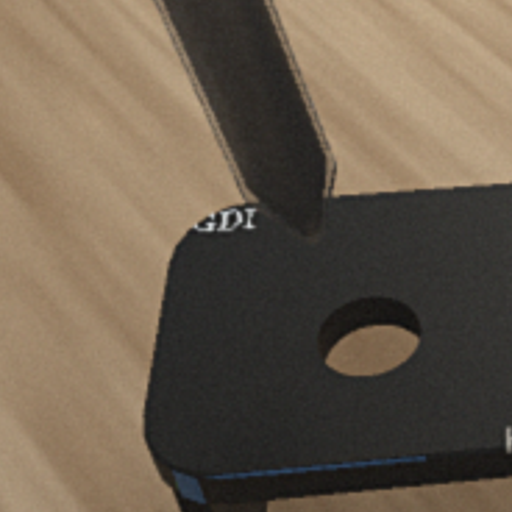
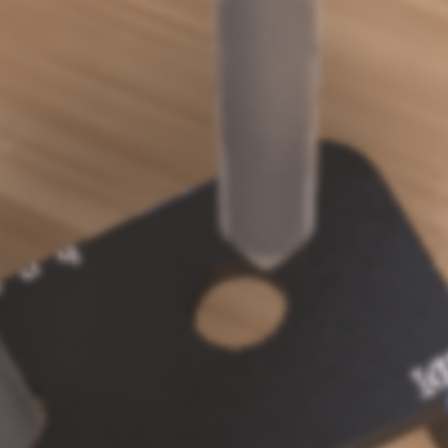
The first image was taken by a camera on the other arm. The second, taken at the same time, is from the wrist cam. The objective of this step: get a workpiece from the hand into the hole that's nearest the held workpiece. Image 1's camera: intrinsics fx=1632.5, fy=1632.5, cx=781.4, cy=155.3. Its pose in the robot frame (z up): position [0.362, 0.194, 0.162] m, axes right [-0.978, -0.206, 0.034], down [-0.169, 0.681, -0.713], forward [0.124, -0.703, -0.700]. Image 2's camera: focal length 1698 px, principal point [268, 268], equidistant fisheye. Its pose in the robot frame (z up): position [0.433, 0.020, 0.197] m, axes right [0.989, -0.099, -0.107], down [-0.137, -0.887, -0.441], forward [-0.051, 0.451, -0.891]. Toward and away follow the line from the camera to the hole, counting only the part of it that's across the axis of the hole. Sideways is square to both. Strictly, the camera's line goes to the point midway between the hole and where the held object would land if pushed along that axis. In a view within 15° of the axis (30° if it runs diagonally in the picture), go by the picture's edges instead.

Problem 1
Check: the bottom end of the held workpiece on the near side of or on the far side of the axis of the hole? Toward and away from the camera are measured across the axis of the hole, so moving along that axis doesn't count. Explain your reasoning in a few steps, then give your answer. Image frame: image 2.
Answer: Image 2: leading end at [267, 258], hole at [237, 302]
Image 1: leading end at [313, 235], hole at [369, 335]
Let g be the gap along the axis, d the offset away from image 2's camera, and s the offset to the right in image 2
s ≈ 4.2 mm
In image 2 it looks 3.5 mm out along the axis: 0.44 g + 0.9 d - 0.02 s = 3.5
In image 1 it looks 10.7 mm out along the axis: 0.65 g - 0.7 d + 0.3 s = 10.7
Solving: g = 12.3 mm, d = -2.0 mm
So: near side
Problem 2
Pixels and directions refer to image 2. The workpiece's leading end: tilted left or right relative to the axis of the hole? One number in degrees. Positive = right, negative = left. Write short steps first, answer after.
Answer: Leading end at [267, 258]
30 mm back along its center line: [266, 87]
If it were straight, that would be at [229, 101]
The difference has a component of 39.9 px right
At about 11.69 px/mm, that's 39.9 / 11.69 = 3.4 mm
Its top leans asin(3.4 / 30) = 7° that way, so its leading end points left
So: -7
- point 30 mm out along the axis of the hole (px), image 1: [320, 118]
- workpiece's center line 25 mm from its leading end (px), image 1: [230, 39]
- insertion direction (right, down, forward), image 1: [-0.03, 0.71, 0.70]
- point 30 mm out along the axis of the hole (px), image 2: [197, 165]
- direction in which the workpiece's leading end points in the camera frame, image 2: [0.00, 0.48, 0.88]
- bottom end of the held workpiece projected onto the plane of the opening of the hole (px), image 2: [279, 309]
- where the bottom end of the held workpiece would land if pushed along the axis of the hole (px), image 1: [333, 316]
